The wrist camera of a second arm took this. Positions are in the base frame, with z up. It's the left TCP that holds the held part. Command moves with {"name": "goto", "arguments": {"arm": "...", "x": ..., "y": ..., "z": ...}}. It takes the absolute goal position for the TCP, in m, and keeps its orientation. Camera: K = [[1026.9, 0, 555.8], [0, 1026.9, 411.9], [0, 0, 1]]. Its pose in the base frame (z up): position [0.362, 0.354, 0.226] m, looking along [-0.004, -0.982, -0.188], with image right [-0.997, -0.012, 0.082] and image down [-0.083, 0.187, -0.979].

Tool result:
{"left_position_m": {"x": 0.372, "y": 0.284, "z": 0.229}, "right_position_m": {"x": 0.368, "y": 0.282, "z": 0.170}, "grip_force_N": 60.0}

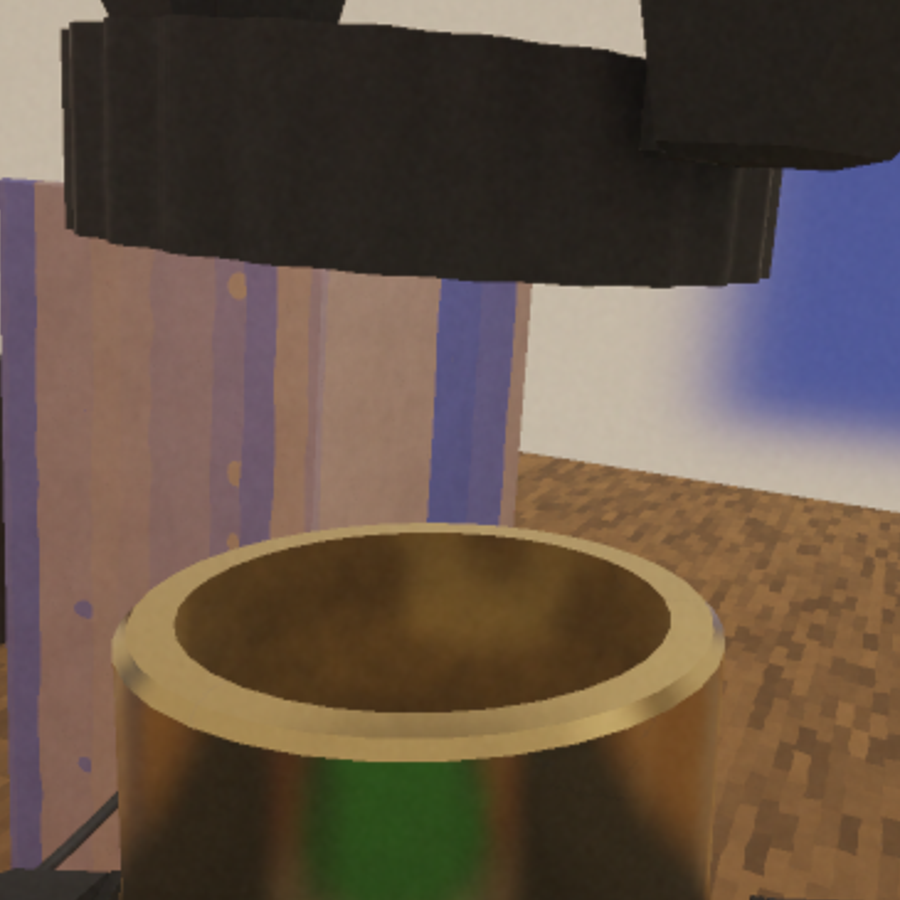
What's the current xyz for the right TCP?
{"x": 0.368, "y": 0.282, "z": 0.170}

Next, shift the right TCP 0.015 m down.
{"name": "goto", "arguments": {"arm": "right", "x": 0.368, "y": 0.282, "z": 0.155}}
